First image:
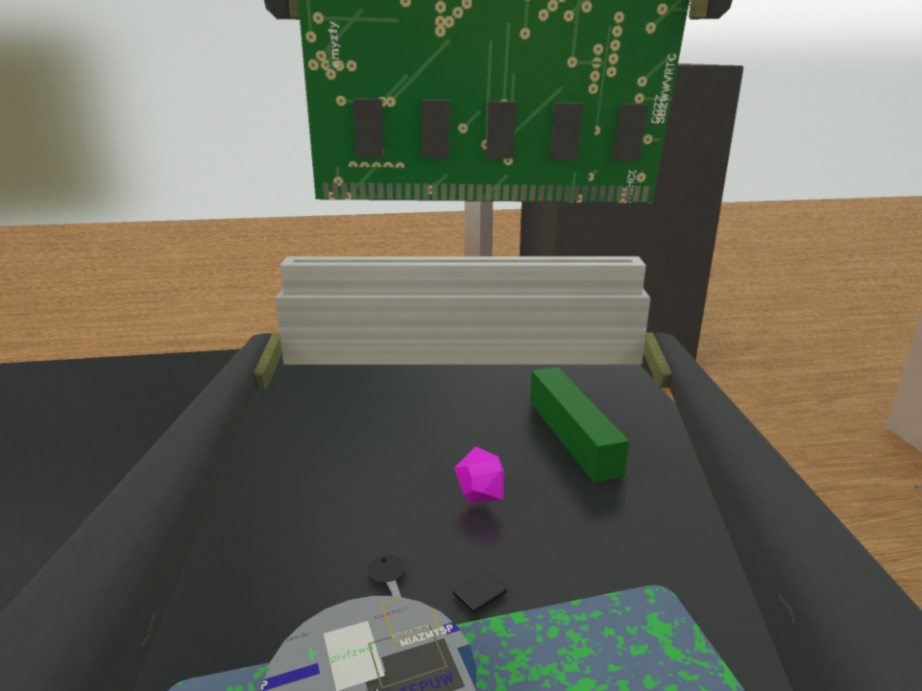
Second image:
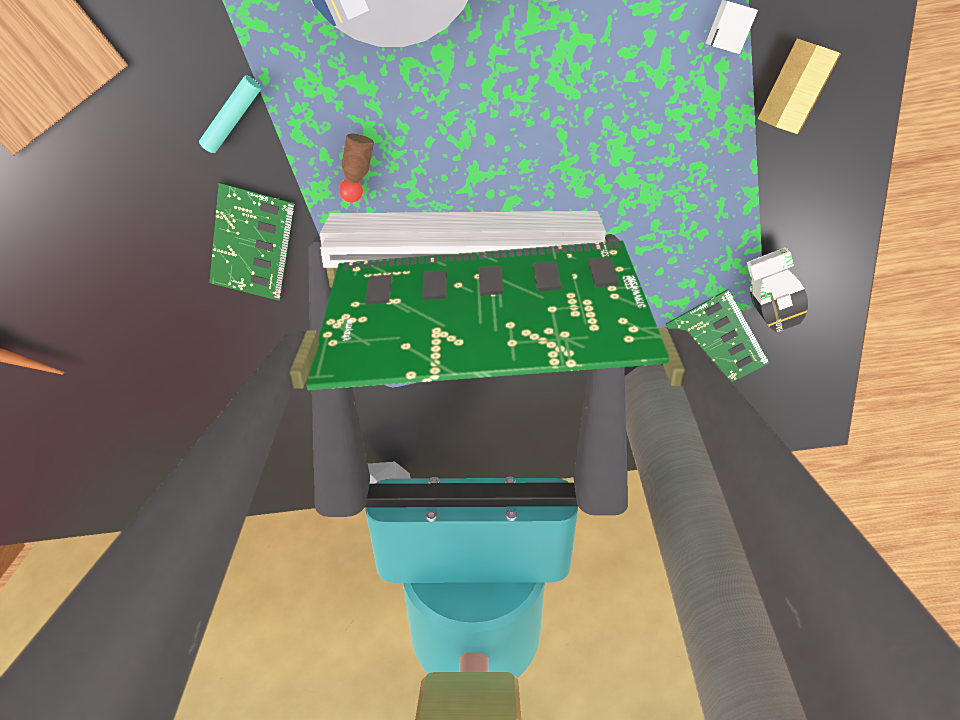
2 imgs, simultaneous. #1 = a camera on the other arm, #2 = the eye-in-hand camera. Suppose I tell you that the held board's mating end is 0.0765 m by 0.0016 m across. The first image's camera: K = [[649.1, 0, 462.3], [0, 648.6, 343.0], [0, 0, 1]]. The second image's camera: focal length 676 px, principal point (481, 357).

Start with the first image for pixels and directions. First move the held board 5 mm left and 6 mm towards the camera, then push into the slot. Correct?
No. Tilt the held board's back end 6.2 degrees away from the camera, pivoting on its leading end. Roll it 3.7 degrees clockwise, as seen from its back end. Then make that move, and push it straight in.

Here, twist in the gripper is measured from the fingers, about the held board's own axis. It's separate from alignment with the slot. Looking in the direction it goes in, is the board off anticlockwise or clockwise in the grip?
anticlockwise
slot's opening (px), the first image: (462, 261)
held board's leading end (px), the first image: (486, 200)
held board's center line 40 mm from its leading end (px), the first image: (496, 2)
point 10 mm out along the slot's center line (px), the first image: (462, 217)
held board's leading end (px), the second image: (480, 253)
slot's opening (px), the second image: (462, 256)
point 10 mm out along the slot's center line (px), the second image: (461, 271)
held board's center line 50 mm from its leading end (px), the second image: (486, 372)
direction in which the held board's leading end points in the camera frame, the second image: [-0.03, -0.62, 0.78]
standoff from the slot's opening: 12 mm
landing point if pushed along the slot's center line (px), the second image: (480, 236)
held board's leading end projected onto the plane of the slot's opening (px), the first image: (485, 253)
